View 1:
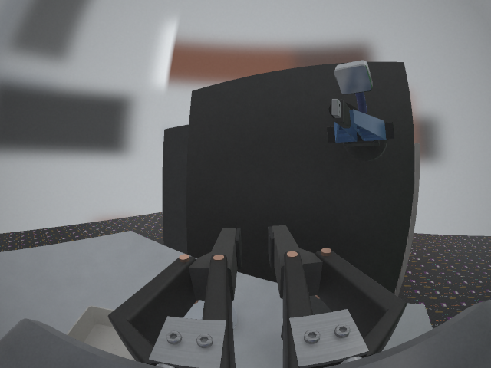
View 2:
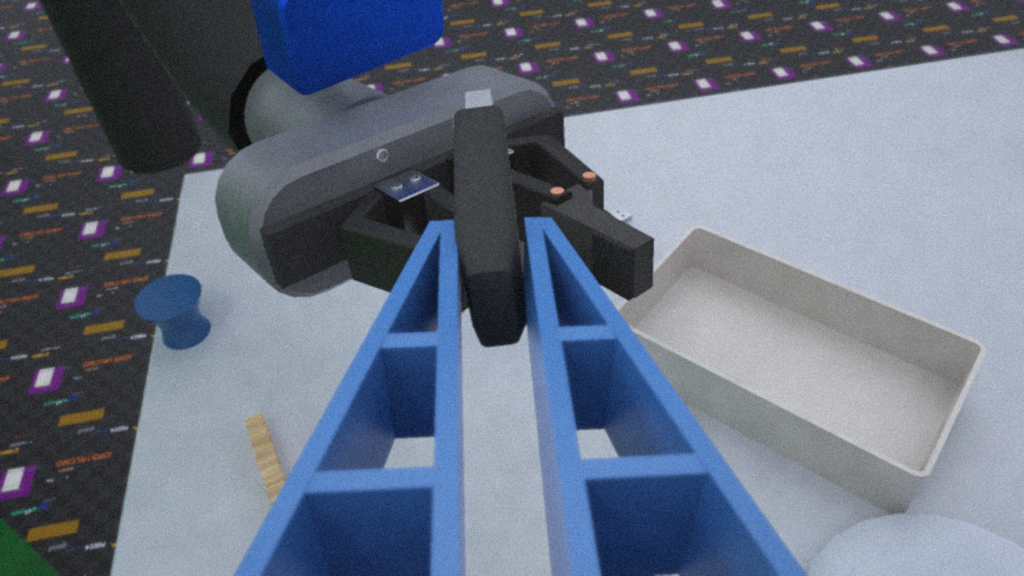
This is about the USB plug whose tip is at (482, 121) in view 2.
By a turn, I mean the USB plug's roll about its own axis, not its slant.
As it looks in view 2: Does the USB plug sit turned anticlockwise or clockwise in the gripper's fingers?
anticlockwise
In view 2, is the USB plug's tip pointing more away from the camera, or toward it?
away
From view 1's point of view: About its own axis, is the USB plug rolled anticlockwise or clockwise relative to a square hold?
clockwise
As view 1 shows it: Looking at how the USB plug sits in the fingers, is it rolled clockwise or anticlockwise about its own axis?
clockwise
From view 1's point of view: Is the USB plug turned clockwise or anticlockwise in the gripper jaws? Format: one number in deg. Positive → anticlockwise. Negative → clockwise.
-7
